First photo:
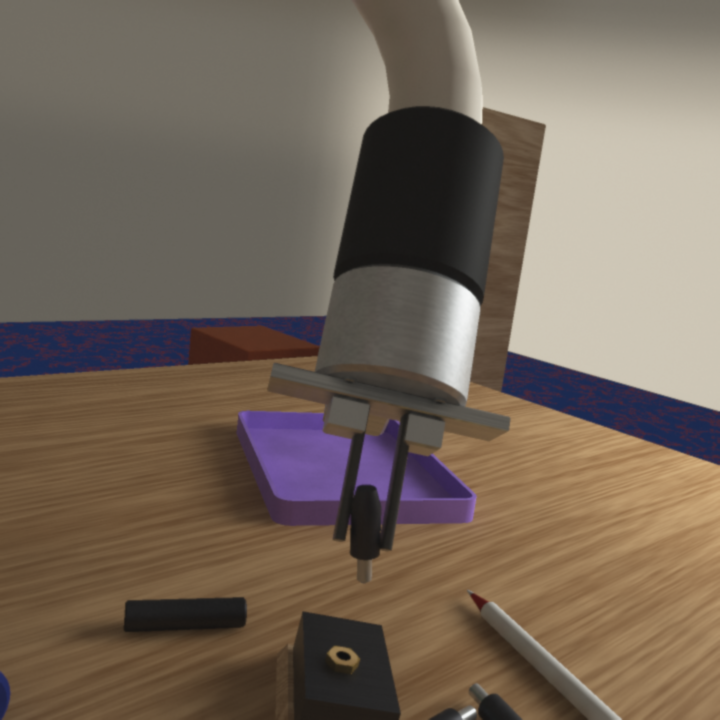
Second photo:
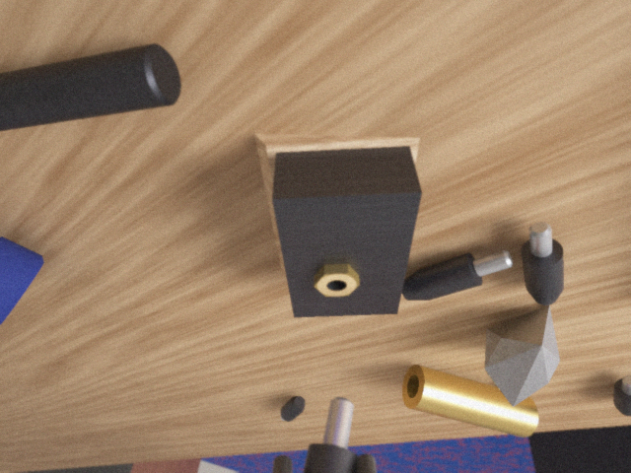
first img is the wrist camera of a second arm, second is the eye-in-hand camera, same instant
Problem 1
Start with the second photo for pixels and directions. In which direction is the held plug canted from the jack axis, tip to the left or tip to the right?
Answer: Right
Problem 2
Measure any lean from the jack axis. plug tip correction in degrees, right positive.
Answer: -13
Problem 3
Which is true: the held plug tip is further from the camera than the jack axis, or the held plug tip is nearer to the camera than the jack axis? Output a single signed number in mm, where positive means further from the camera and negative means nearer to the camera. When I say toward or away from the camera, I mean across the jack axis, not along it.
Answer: 0.0
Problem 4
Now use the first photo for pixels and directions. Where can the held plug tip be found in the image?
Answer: (364, 580)
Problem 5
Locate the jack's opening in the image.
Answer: (343, 655)
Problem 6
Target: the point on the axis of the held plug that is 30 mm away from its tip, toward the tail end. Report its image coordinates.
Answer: (366, 504)
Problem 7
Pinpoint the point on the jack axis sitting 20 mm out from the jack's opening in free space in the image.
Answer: (356, 608)
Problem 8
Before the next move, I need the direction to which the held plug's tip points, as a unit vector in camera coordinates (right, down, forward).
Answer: [-0.02, 0.97, 0.22]
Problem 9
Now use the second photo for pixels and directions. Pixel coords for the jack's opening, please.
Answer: (336, 285)
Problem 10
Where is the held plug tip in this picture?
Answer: (342, 400)
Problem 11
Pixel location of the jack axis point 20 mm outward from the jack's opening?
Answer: (340, 353)
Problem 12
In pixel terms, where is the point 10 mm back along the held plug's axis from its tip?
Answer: (334, 446)
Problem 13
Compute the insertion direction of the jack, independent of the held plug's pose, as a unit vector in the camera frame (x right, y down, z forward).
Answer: [-0.01, -0.76, 0.65]
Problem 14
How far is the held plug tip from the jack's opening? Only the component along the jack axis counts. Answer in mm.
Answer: 31.4 mm
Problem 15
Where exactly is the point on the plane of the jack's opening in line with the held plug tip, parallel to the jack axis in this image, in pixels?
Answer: (336, 285)
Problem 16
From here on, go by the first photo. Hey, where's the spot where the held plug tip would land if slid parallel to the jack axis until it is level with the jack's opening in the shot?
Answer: (343, 655)
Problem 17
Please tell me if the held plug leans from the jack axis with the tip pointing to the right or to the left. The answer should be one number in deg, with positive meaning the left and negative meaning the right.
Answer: -13
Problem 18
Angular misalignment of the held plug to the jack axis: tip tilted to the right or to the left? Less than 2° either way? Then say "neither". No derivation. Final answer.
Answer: Right
